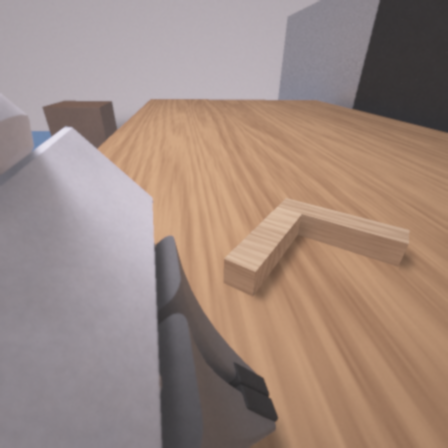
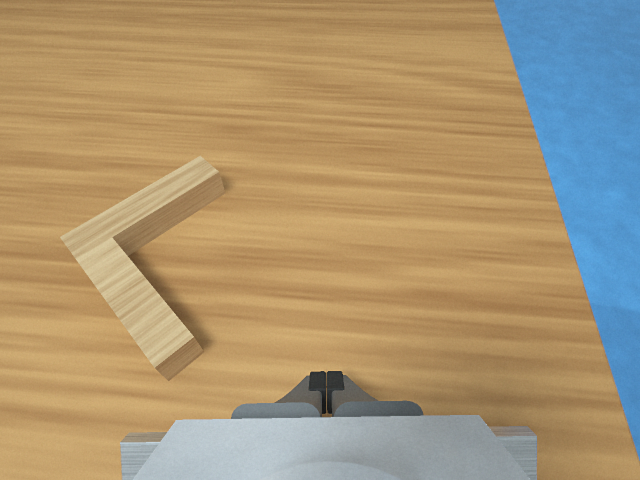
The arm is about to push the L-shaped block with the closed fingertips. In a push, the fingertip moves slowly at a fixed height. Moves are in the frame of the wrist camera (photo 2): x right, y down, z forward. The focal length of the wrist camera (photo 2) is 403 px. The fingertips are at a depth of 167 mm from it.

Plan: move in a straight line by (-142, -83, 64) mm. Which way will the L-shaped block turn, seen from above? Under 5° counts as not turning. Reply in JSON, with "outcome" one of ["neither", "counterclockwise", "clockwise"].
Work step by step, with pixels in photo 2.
The push goes from (326, 382) to (77, 199).
In photo 2, it goes mostly left.
The center of mass is at (145, 252). Projected to the push's height, it's at (141, 247).
The push's line passes through the center of mass.
Pushing left, through the center of mass, slides it with almost no turn.
Answer: {"outcome": "neither"}
